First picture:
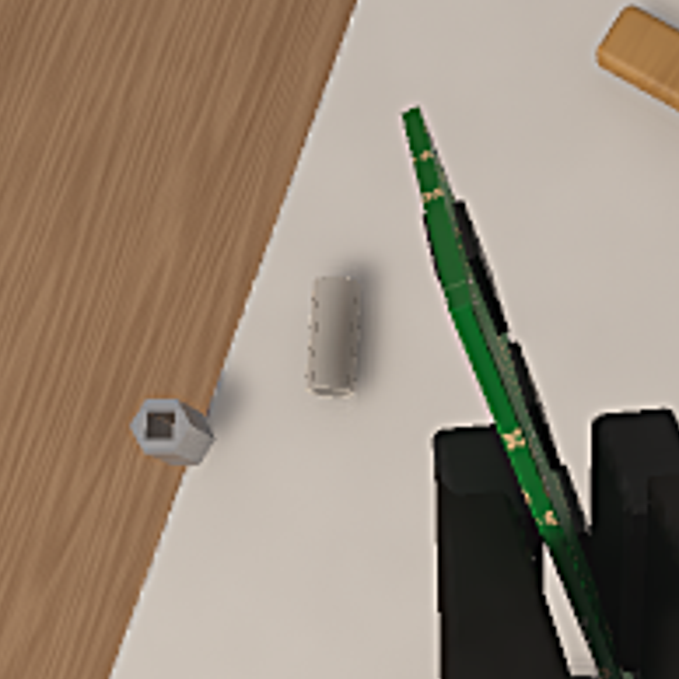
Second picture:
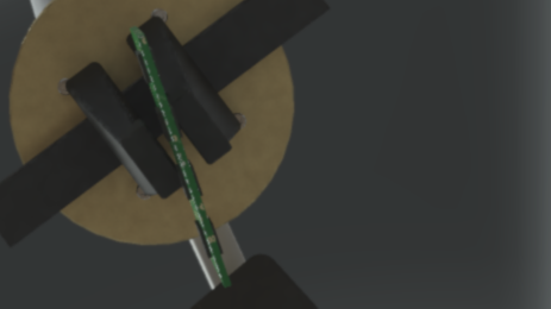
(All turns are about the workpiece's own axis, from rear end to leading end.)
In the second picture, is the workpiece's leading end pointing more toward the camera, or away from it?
toward

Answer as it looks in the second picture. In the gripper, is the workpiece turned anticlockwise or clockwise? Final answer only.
clockwise
